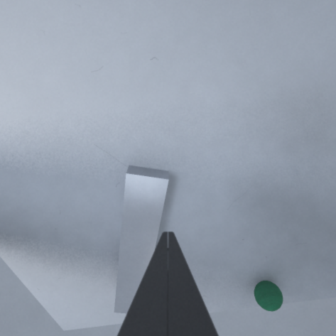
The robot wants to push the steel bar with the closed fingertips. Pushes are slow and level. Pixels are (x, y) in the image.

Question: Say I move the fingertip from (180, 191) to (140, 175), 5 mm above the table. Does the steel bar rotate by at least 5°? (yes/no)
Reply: yes

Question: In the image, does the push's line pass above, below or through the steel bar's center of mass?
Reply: Above it

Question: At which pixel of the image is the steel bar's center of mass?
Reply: (136, 254)

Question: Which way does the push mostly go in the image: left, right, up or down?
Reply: left
